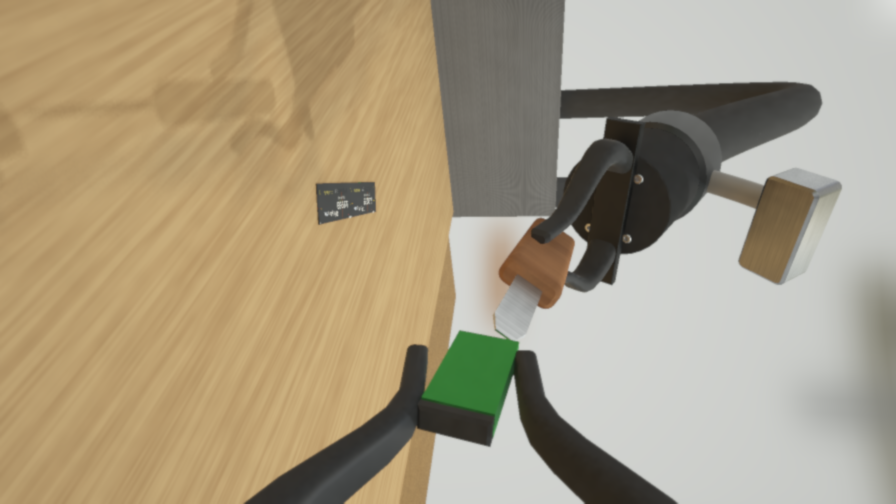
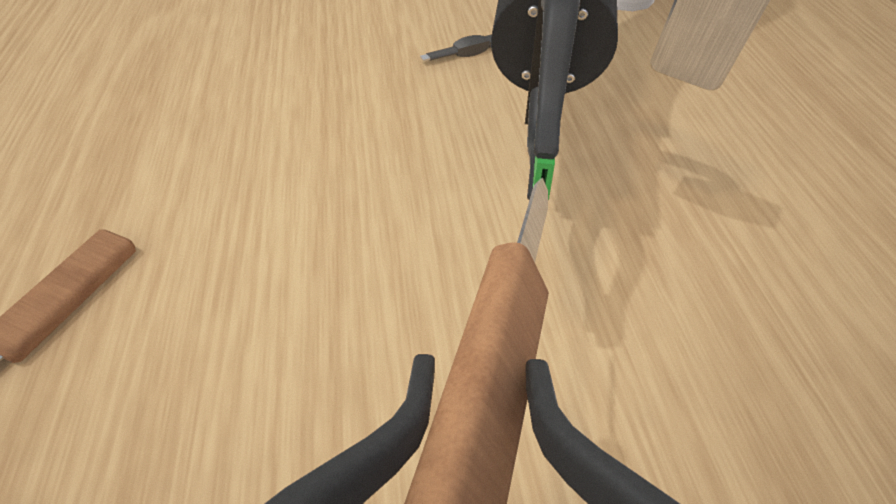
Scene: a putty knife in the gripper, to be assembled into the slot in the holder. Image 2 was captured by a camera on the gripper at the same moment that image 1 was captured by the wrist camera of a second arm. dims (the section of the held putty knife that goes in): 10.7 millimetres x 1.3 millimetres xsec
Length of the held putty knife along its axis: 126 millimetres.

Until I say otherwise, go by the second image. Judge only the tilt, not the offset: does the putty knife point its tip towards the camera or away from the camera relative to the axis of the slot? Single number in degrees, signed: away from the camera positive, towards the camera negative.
+1
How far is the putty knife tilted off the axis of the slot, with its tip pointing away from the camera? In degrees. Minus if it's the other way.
+1
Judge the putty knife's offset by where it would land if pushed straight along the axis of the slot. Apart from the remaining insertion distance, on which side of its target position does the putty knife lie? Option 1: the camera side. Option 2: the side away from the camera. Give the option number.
1
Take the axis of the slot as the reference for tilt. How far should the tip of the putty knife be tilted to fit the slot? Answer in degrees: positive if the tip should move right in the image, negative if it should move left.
-7°
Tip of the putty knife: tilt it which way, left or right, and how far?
7° to the left
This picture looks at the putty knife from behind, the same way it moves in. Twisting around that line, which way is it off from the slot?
Counterclockwise.
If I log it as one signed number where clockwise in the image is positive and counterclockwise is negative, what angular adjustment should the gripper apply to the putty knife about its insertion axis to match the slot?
28°
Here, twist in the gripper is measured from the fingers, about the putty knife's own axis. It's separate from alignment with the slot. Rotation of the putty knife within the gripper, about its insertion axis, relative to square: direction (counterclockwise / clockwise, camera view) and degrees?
counterclockwise, 28°
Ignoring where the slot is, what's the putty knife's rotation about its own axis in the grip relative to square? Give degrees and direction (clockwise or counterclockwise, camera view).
28° counterclockwise
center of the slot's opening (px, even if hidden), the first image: (488, 346)
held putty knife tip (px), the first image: (503, 335)
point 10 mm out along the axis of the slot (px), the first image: (496, 327)
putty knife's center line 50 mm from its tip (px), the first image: (530, 281)
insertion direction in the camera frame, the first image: [-0.30, 0.35, -0.89]
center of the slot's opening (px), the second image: (543, 181)
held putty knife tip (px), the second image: (544, 184)
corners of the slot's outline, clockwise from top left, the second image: (542, 168), (548, 169), (543, 194), (538, 194)
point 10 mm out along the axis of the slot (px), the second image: (542, 197)
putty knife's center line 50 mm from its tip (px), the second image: (519, 277)
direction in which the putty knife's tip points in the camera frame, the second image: [0.28, -0.64, 0.72]
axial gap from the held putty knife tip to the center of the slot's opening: 6.1 mm
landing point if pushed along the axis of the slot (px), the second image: (544, 175)
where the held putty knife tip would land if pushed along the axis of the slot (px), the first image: (499, 347)
